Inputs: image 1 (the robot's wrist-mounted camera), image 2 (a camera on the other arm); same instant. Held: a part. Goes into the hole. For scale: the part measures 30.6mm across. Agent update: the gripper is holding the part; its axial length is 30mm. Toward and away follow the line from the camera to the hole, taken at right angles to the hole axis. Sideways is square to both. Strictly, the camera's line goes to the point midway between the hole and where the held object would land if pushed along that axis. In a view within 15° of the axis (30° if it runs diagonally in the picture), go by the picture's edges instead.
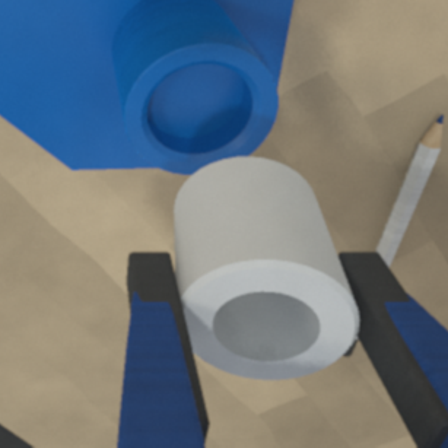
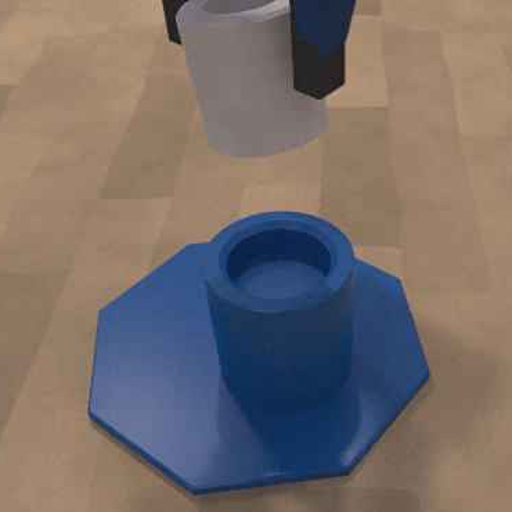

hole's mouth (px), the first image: x=201, y=114
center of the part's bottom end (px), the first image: x=243, y=213
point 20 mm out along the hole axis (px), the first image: x=218, y=154
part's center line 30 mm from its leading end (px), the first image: x=264, y=326
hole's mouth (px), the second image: x=278, y=257
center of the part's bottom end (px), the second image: x=267, y=128
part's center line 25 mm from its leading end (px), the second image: x=246, y=24
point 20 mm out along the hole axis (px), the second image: x=273, y=201
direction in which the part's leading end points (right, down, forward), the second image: [0.14, 0.75, 0.65]
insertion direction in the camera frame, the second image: [0.02, 0.68, 0.73]
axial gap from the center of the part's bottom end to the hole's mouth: 42.5 mm
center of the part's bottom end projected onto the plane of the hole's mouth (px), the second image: x=278, y=257
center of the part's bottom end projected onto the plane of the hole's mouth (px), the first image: x=201, y=114
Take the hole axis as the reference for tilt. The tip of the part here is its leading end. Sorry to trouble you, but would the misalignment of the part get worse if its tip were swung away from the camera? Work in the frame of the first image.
Yes
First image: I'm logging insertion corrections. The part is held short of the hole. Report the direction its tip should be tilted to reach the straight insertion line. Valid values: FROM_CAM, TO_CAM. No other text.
TO_CAM
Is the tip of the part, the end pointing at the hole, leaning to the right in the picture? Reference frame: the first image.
Yes
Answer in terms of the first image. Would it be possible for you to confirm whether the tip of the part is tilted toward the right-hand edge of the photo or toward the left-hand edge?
It is tilted toward the right-hand edge.
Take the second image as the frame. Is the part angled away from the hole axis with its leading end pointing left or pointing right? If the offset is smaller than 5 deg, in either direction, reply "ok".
right
